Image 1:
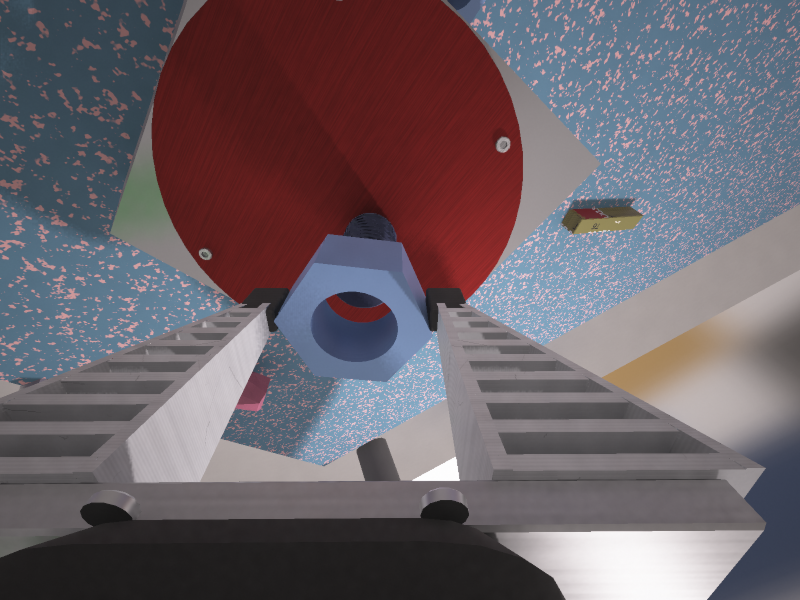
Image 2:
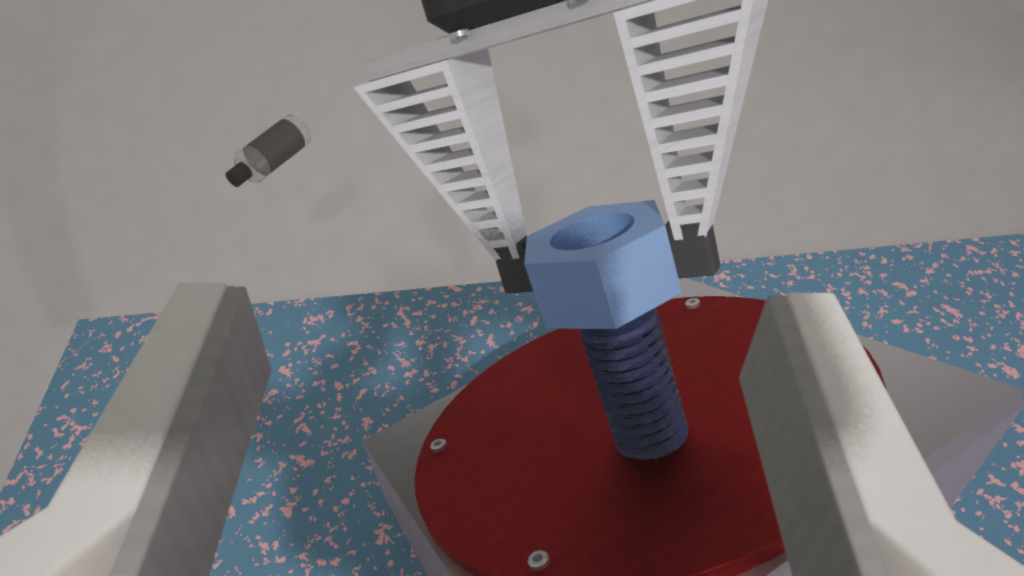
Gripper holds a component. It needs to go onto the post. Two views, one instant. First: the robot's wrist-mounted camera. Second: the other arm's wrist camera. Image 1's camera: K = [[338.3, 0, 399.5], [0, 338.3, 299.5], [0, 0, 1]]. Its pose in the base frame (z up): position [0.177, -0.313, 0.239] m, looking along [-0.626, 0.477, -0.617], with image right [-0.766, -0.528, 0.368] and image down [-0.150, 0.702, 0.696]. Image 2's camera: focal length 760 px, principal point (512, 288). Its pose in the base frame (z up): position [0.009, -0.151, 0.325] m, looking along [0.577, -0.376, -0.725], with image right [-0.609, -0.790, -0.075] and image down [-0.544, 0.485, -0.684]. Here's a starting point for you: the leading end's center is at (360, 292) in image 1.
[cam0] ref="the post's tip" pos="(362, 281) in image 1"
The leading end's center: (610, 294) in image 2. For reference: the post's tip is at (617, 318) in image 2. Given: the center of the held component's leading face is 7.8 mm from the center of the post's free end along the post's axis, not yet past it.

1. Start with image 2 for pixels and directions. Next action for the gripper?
It's lined up and straight, so push it straight on.
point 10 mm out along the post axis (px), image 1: (360, 296)
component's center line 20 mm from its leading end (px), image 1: (354, 328)
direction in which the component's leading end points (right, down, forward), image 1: [-0.01, -0.52, 0.85]
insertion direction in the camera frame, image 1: [-0.01, -0.52, 0.85]
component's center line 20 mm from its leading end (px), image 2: (592, 232)
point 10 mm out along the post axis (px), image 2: (608, 288)
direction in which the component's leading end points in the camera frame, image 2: [0.30, 0.88, 0.37]
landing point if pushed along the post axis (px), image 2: (617, 318)
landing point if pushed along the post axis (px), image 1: (362, 281)
